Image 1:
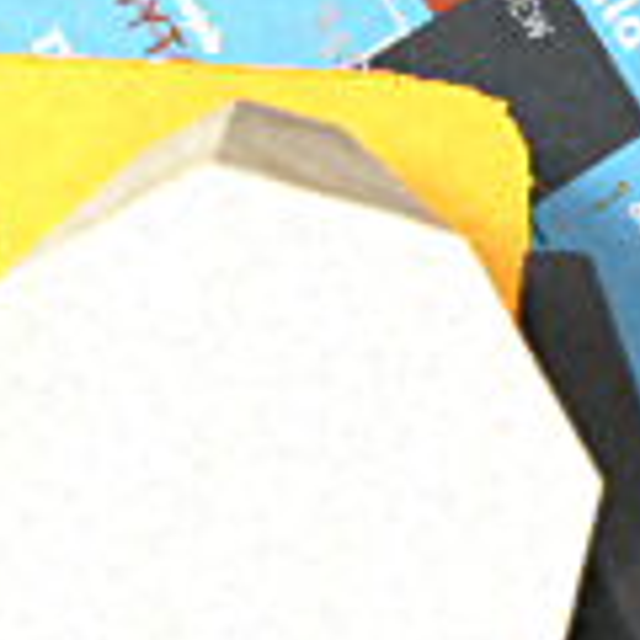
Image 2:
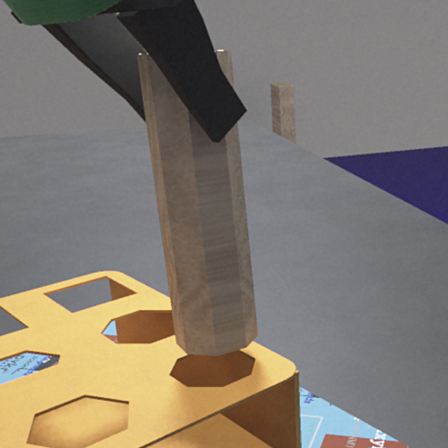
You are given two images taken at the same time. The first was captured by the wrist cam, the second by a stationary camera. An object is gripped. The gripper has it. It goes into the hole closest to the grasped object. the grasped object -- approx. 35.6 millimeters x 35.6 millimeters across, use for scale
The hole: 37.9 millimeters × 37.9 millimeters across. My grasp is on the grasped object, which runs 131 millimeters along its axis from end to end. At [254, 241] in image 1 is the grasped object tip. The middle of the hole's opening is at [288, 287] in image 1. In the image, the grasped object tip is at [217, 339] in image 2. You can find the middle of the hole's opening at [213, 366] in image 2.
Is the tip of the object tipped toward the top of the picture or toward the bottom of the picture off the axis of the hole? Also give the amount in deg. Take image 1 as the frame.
1° down
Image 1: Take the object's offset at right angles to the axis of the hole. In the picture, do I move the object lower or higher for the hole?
Move it lower in the picture.
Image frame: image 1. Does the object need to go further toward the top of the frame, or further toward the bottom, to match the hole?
Further toward the bottom
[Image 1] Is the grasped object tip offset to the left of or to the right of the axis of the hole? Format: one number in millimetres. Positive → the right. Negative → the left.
-5
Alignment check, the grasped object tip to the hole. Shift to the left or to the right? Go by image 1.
Right
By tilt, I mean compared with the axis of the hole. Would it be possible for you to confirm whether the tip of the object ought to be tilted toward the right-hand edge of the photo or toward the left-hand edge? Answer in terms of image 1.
It ought to be tilted toward the left-hand edge.
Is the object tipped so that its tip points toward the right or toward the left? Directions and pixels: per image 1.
Its tip points toward the right.
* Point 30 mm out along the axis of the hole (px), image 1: [310, 327]
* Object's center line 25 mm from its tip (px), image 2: [211, 290]
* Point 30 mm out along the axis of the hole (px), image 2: [208, 308]
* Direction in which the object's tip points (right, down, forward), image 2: [0.04, 0.95, 0.31]
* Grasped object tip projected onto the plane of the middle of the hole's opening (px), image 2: [219, 357]
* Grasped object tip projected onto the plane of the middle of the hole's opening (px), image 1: [250, 232]
